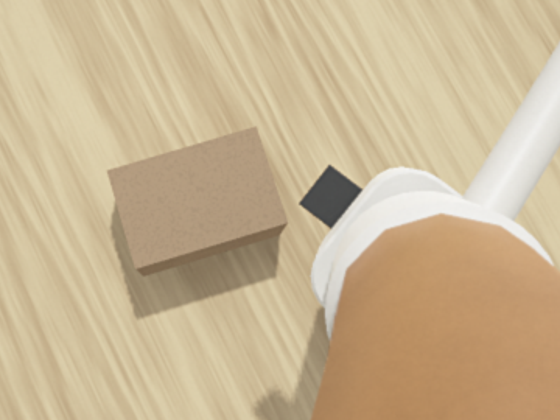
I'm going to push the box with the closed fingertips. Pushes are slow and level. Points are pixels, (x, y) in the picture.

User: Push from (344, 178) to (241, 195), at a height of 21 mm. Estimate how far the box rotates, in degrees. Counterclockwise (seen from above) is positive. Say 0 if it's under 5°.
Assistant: 0
